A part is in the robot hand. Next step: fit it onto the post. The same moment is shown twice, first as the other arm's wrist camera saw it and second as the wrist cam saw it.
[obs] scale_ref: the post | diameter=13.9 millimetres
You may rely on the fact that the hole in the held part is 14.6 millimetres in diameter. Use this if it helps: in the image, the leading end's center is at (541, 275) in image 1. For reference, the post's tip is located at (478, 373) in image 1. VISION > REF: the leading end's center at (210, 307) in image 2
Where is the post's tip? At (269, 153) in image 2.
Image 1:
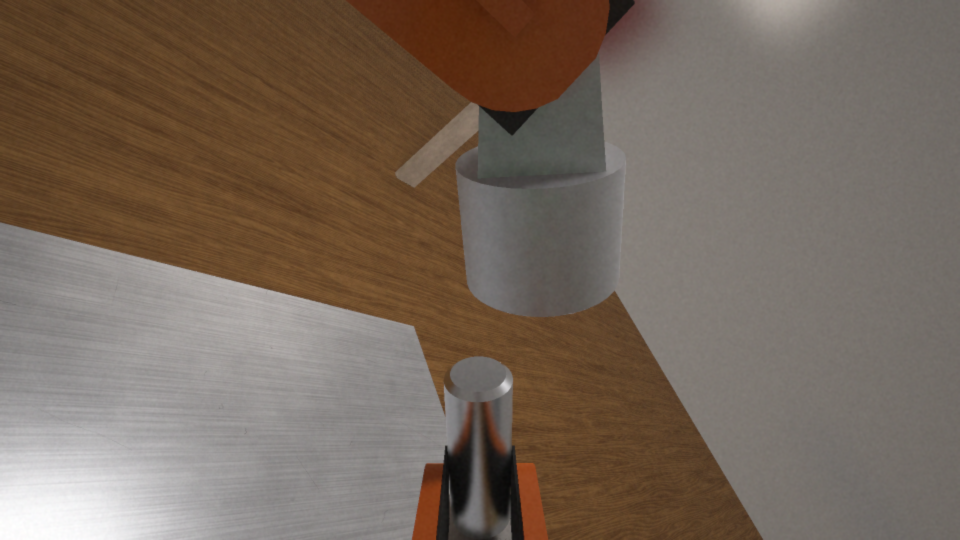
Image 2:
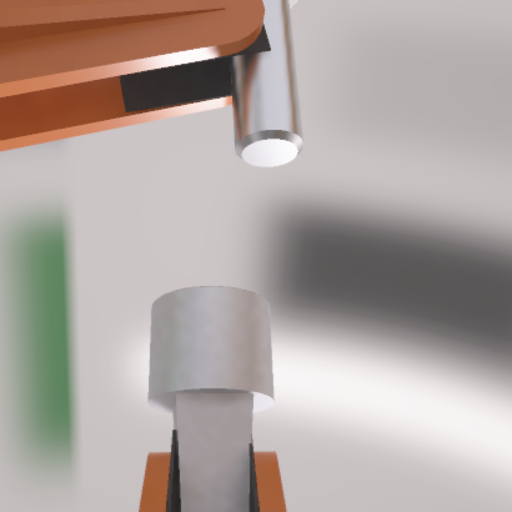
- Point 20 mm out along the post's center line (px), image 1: (476, 285)
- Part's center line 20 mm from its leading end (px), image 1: (538, 148)
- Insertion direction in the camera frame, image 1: [0.01, 0.89, 0.46]
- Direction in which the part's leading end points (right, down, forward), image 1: [0.07, 0.87, 0.49]
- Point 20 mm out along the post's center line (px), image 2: (276, 246)
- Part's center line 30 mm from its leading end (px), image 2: (211, 469)
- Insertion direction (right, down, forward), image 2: [-0.03, -0.91, 0.42]
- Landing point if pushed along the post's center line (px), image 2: (206, 178)
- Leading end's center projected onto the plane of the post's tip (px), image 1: (535, 416)
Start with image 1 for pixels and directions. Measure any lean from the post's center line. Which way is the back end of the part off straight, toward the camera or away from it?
Toward the camera, by 2°.
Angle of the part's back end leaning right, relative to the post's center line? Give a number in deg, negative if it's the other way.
-3
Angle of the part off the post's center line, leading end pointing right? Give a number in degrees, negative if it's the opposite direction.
3
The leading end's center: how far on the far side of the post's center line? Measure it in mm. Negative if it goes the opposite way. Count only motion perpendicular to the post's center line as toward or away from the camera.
-12.0
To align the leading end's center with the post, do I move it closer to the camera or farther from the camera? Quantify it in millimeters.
Farther, 12.0 mm
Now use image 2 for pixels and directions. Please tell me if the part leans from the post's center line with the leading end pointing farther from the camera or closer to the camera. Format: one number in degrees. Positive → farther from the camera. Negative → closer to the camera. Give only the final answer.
4
